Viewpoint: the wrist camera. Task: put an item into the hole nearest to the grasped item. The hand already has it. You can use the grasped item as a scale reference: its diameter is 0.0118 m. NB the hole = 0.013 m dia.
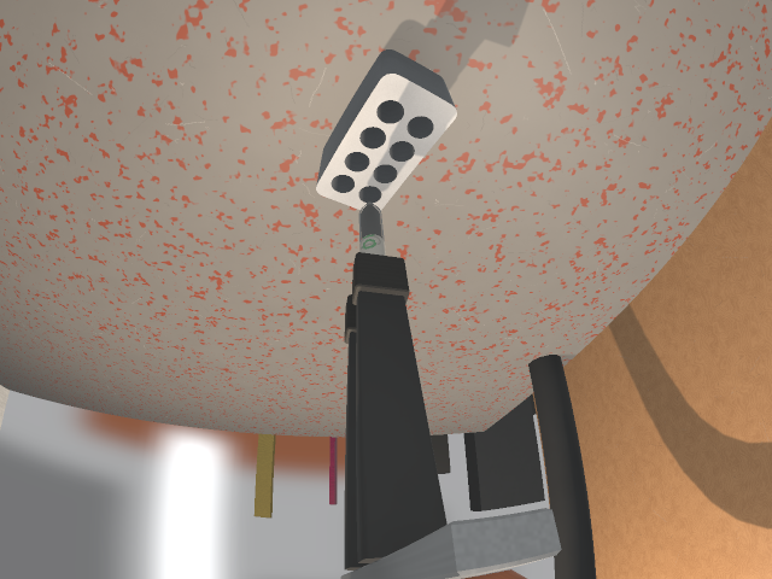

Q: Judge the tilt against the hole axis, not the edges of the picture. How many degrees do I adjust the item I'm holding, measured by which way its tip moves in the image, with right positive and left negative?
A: 2°

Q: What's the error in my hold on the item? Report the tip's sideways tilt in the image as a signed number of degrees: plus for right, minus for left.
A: -2°

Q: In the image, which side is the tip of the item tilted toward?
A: Left

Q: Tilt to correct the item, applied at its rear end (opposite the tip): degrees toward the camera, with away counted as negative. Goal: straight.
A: -13°

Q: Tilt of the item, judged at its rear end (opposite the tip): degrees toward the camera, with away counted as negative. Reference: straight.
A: 13°
